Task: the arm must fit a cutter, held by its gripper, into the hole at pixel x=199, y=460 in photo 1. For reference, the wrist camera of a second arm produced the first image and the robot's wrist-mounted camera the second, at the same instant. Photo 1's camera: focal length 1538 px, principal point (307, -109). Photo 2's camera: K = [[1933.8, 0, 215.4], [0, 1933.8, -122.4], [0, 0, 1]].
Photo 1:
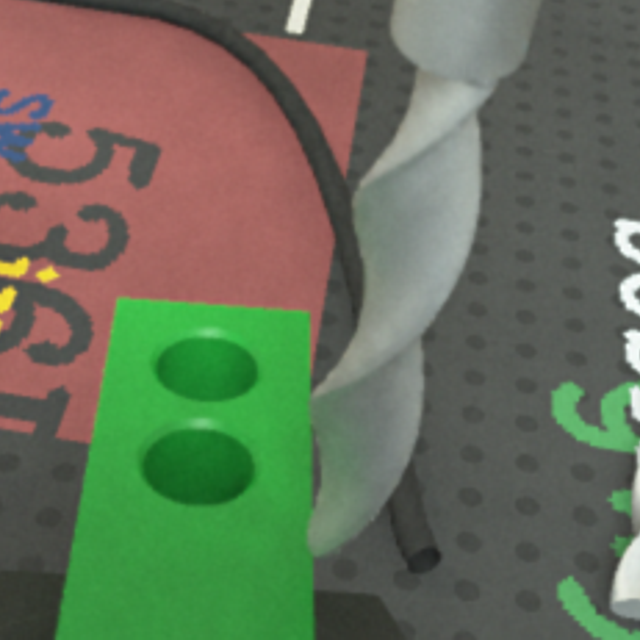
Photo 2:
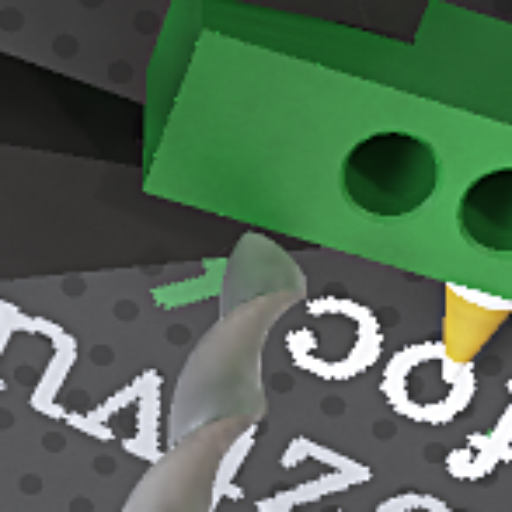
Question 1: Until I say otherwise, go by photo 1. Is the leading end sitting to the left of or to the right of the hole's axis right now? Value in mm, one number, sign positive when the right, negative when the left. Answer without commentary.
11.1
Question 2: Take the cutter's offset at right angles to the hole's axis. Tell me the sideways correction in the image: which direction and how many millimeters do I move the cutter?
Left, 11.1 mm
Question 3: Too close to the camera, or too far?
Too close.
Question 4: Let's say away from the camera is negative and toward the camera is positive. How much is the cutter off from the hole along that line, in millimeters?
+7.8 mm
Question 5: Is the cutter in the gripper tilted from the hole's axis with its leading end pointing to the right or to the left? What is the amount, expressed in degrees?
4 degrees left
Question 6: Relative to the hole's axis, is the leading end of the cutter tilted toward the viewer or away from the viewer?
away
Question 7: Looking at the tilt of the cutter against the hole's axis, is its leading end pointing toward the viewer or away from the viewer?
away
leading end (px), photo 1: (338, 515)
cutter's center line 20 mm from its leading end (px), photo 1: (382, 337)
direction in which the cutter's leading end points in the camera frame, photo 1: [-0.14, 0.82, 0.55]
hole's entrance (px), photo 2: (391, 177)
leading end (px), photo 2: (273, 262)
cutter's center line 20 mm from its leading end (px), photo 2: (230, 375)
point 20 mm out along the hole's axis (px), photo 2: (415, 288)
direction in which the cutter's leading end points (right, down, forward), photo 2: [0.21, -0.30, 0.93]
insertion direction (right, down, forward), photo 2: [-0.02, -0.33, 0.94]
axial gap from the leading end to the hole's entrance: 3.2 mm
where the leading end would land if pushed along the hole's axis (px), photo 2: (271, 245)
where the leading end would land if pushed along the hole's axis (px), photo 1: (334, 547)
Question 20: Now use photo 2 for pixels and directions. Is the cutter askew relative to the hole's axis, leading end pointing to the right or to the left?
right
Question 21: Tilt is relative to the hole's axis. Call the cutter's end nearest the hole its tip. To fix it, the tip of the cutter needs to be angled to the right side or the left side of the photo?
It needs to be angled to the left side.
